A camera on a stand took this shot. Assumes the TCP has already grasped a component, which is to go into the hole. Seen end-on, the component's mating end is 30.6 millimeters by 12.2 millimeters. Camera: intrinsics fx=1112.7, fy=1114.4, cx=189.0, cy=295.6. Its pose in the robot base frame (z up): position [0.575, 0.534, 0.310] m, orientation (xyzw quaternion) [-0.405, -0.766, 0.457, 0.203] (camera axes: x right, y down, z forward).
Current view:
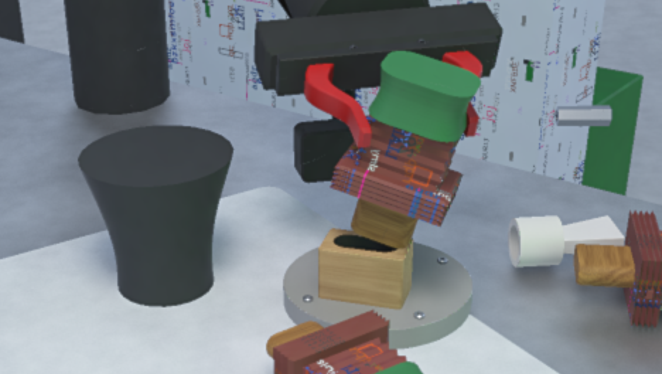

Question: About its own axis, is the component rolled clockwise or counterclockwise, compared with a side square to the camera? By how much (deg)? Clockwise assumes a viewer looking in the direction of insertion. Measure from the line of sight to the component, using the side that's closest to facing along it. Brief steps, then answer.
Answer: Across its lower end, its midline runs from [352, 225] to [407, 245]
Square to the camera, that would run from [351, 227] to [407, 244]
So it's rolled about 6° clockwise
=> clockwise, 6°
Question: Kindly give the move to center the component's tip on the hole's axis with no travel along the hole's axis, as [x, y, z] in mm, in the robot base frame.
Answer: [4.0, -5.2, 0.0]
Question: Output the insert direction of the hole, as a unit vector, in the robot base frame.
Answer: [0.00, 0.00, -1.00]
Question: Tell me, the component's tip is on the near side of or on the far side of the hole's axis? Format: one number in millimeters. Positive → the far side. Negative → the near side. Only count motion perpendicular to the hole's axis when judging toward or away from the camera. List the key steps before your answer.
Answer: Lower end at [379, 235], hole at [366, 243]
Gap along the axis ≈ 3.7 mm
Pushed straight in, it lands at [379, 242]
Its miss has a component of 1.1 px to the far side
Scale that way ≈ 0.94 px/mm
Offset = 1.1 / 0.94 = 1.2 mm
=> 1.2
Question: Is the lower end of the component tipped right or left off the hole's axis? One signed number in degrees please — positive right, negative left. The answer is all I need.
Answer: -14
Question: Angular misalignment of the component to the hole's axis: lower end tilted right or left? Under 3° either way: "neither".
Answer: left
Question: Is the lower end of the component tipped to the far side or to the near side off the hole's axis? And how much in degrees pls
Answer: far side, 4°
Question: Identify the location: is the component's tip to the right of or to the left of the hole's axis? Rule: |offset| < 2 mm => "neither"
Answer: right
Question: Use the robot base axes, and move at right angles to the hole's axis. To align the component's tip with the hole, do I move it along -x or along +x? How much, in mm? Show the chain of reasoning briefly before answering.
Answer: Move right ≈ -6.4 mm, along [-0.46, 0.89, 0.00]
Move to the far side ≈ -1.2 mm, along [-0.89, -0.46, 0.00]
x: -6.4 × -0.46 + -1.2 × -0.89 = 4.0 mm
=> +x, 4.0 mm
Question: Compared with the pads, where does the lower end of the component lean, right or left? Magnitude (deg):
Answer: left, 11°
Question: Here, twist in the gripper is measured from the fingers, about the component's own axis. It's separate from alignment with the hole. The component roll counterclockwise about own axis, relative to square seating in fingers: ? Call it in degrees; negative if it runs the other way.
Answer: -32
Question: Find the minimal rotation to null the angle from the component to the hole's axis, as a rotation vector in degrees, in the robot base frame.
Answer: [14, 3, 0]
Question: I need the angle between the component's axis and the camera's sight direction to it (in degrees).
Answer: 60°
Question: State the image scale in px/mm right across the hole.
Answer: 2.0
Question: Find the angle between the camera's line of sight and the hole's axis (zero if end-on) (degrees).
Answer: 62°
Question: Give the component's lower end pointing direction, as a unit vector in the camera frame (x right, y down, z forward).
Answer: [-0.17, 0.80, 0.57]
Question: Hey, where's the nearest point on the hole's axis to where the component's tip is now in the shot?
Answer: [366, 236]
